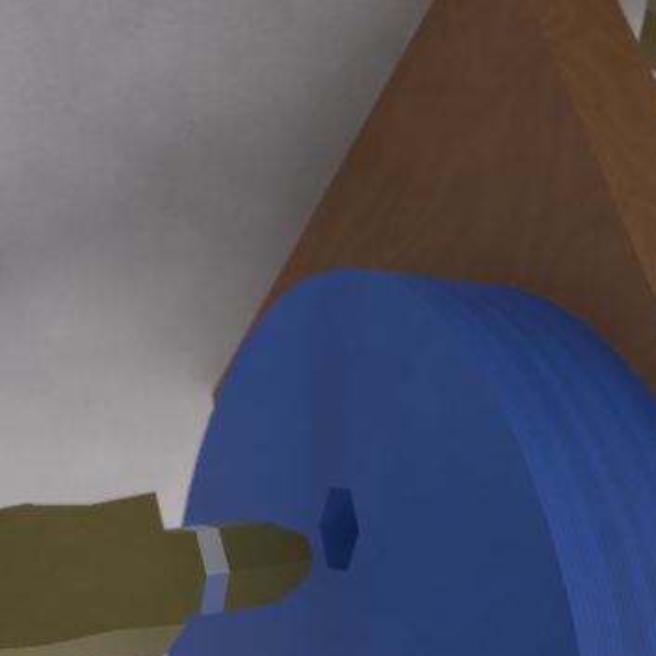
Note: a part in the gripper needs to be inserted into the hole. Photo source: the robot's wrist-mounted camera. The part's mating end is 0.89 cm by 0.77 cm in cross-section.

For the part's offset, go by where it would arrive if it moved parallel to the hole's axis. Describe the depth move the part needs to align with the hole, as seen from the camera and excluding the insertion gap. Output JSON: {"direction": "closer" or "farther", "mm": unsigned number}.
{"direction": "closer", "mm": 2.6}
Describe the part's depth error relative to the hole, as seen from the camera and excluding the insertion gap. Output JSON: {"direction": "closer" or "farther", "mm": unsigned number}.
{"direction": "farther", "mm": 2.6}
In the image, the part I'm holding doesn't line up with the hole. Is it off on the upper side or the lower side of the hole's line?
lower
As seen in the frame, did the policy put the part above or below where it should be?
Below
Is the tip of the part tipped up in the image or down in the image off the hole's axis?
up
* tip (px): [303, 555]
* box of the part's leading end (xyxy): [293, 534, 312, 577]
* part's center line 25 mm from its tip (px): [52, 588]
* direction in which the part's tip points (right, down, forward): [0.89, -0.03, 0.46]
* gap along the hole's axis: 2.7 mm
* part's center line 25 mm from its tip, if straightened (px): [50, 554]
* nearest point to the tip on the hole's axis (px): [313, 528]
